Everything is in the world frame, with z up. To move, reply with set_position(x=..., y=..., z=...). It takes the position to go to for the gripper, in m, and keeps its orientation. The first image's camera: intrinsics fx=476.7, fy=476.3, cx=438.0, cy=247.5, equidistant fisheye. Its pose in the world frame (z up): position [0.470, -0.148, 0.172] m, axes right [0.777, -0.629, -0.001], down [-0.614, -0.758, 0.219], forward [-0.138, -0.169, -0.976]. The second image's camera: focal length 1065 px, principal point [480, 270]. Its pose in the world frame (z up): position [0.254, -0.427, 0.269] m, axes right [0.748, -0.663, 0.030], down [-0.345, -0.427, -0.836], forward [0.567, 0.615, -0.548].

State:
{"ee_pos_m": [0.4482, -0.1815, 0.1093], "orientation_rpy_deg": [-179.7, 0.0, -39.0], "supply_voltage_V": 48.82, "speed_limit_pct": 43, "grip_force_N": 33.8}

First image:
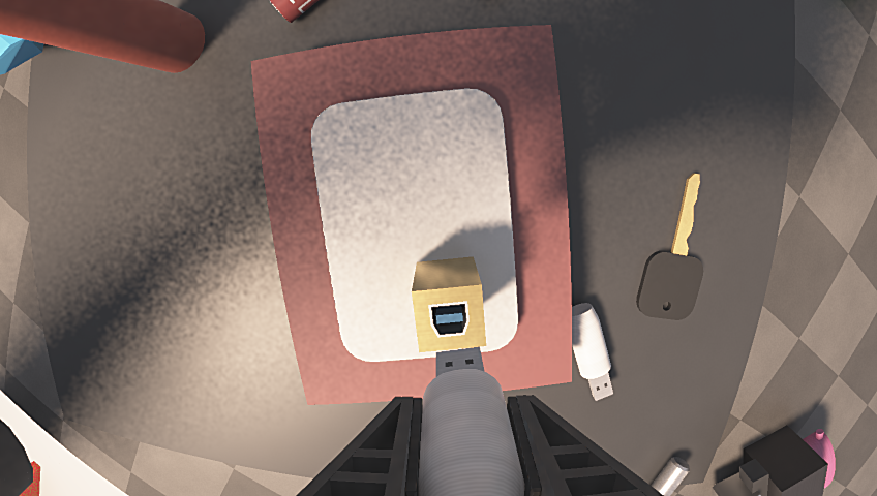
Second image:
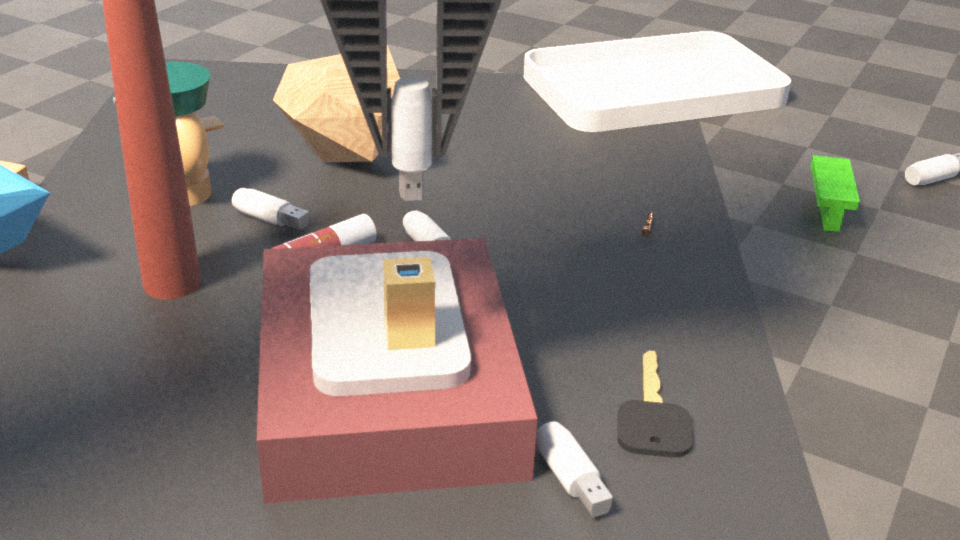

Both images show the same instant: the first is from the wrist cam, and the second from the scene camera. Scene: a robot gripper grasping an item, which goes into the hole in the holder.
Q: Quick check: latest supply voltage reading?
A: 48.82 V

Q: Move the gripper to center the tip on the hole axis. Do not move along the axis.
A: set_position(x=0.4460, y=-0.1821, z=0.1093)
